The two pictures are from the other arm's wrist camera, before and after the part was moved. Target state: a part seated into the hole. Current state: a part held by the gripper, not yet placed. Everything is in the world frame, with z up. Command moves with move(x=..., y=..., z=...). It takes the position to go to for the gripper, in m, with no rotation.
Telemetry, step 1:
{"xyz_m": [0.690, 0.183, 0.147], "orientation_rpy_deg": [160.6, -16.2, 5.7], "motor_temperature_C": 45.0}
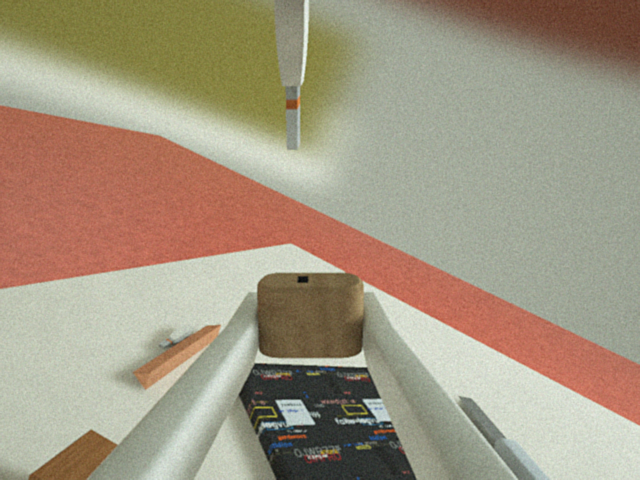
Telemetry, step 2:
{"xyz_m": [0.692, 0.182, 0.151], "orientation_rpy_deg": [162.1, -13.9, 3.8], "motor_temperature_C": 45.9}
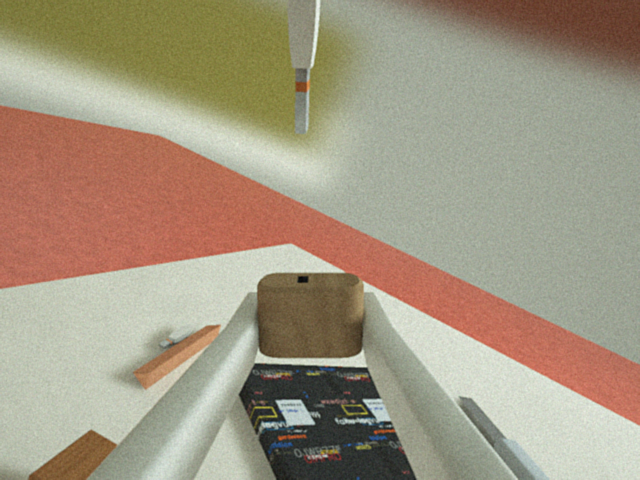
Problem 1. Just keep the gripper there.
move(x=0.692, y=0.182, z=0.151)
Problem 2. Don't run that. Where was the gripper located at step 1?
[0.690, 0.183, 0.147]
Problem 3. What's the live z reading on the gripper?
0.151 m
